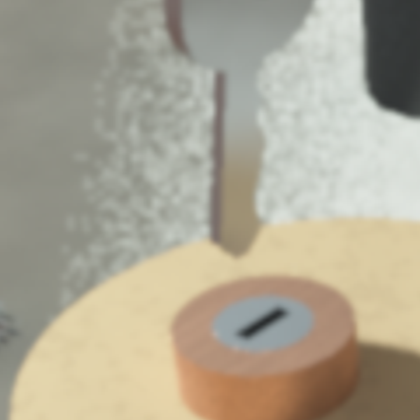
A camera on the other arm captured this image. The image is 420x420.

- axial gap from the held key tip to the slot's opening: 12.4 mm
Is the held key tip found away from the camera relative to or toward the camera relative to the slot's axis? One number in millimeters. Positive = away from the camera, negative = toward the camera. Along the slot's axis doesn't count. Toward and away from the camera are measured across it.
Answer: -1.4
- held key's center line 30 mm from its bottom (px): (244, 49)
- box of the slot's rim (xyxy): [234, 306, 291, 340]
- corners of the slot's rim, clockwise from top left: (234, 334), (278, 306), (291, 312), (247, 340)
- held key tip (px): (236, 253)
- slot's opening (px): (263, 323)
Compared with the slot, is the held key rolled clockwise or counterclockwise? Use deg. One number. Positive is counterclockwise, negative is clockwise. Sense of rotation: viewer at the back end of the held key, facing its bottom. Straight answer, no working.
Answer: 0
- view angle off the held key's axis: 59°
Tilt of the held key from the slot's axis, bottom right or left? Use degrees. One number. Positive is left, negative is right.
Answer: 7
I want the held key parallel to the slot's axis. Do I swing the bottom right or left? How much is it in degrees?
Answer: right, 7°
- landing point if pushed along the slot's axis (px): (245, 330)
